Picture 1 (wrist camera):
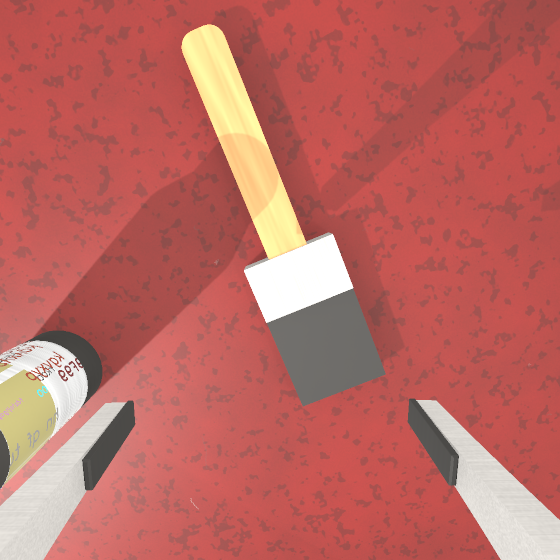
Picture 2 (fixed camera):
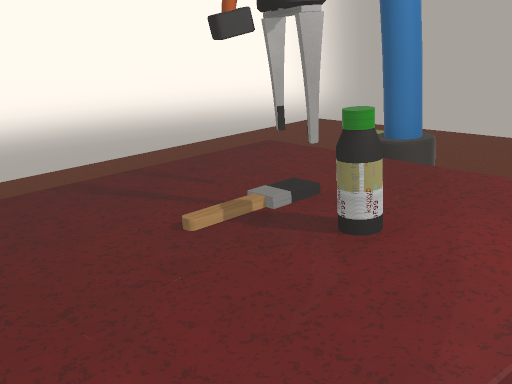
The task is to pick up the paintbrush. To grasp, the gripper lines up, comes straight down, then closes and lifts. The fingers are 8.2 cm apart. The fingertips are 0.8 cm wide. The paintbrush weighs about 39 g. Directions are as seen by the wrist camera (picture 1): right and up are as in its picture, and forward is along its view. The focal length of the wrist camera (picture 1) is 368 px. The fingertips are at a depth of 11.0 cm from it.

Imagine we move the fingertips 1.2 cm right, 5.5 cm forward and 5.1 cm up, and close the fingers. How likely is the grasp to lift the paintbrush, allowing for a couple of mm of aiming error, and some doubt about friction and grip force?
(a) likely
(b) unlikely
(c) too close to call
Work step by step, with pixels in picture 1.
Open fingertips: (210, 253) and (392, 253)
Their height above the table: 0.8 cm
Way in: clear.
The fingers overlap it by 0.5 cm from their tips.
Width at the pads: 3.5 cm
Once gripped, the pads press on it about 20° from head-on.
Weight: about 39 g
Center of mass: (289, 255), 0.4 cm horizontally from the middle of where it's gripped
The pads can hold that.
Answer: a

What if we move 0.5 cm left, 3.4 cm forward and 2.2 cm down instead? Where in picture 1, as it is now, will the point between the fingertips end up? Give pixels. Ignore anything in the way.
(262, 435)

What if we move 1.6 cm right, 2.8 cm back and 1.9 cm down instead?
(341, 539)

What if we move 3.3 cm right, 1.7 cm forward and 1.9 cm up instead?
(369, 339)

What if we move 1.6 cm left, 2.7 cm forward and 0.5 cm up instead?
(231, 371)

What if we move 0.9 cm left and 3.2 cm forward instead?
(251, 382)

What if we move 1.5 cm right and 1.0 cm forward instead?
(318, 399)
